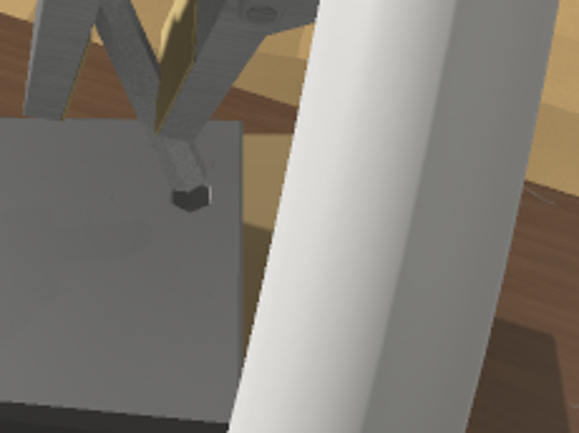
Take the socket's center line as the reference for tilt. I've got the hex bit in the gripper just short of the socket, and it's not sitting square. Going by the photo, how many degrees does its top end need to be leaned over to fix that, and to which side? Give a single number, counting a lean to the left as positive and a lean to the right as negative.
-20°
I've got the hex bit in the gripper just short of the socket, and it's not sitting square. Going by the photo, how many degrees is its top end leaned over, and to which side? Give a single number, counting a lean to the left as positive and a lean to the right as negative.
20°
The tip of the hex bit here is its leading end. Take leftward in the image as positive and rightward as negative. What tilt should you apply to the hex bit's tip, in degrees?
20°
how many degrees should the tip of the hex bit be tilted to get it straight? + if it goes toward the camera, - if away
-18°
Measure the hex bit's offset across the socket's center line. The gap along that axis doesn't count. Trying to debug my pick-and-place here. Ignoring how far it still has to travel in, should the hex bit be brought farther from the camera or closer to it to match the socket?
Farther
